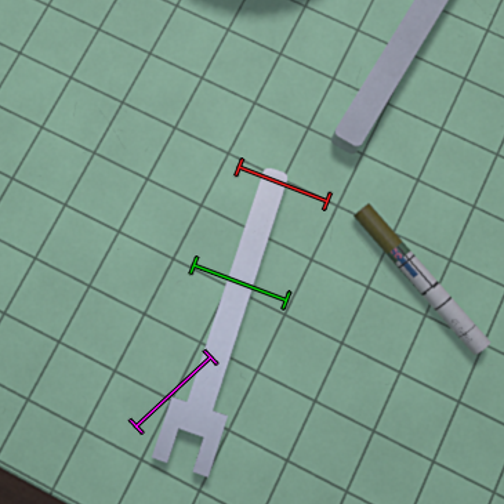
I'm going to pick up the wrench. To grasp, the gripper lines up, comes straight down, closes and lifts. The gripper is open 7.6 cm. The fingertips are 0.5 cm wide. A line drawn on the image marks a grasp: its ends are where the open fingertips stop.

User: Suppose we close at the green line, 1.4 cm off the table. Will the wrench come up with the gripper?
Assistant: No
